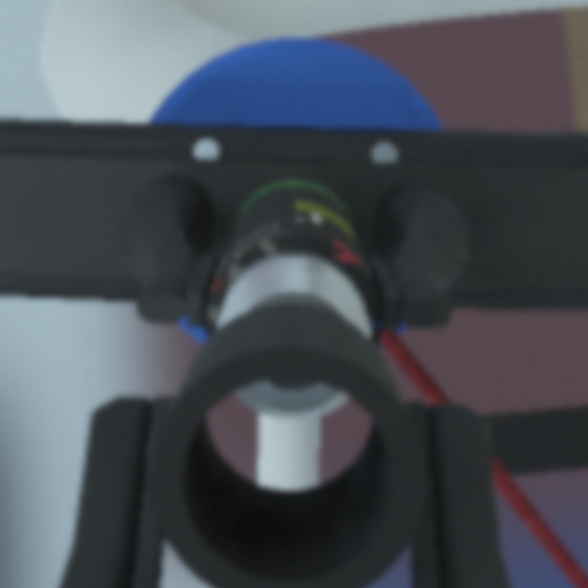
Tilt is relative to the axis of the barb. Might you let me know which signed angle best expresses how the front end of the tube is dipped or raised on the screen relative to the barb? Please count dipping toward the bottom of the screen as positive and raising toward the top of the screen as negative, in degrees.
+3°

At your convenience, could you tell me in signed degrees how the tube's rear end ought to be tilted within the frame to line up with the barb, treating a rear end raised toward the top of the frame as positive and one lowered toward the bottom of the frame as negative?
-3°

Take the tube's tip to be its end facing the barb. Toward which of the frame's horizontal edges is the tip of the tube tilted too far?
Toward the bottom edge

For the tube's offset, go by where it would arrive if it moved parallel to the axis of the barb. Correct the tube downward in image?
No
